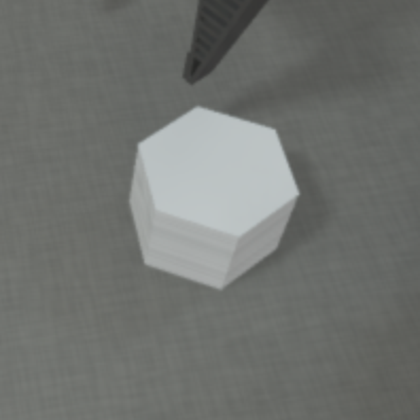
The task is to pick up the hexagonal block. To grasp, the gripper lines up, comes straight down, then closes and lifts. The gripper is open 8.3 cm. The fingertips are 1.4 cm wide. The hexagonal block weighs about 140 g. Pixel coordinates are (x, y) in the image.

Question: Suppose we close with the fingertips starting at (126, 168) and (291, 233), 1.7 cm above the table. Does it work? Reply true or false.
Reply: true
